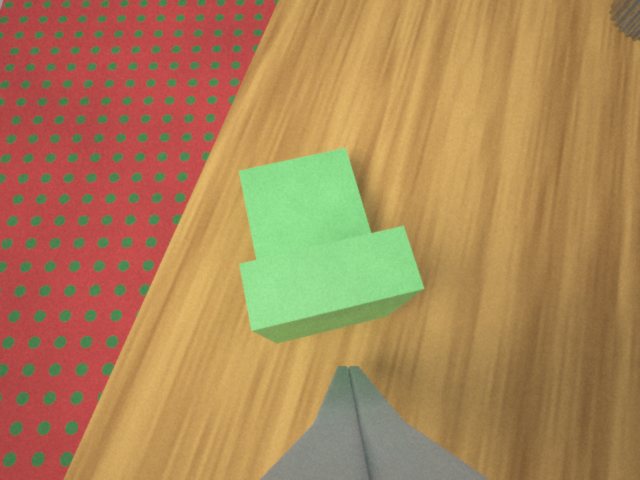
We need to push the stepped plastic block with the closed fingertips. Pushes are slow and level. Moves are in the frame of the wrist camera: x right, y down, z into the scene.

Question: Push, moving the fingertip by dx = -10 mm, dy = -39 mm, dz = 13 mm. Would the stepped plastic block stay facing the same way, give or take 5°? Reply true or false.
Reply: true

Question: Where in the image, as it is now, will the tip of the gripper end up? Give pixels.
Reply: [322, 276]
